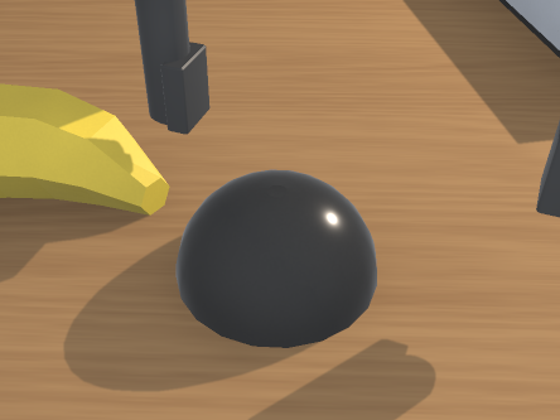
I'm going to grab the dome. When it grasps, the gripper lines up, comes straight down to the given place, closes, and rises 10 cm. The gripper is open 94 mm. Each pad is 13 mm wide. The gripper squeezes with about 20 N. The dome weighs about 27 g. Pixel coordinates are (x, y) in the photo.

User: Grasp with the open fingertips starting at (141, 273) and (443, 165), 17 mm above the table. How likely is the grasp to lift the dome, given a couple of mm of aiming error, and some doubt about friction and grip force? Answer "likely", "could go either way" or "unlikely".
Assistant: could go either way
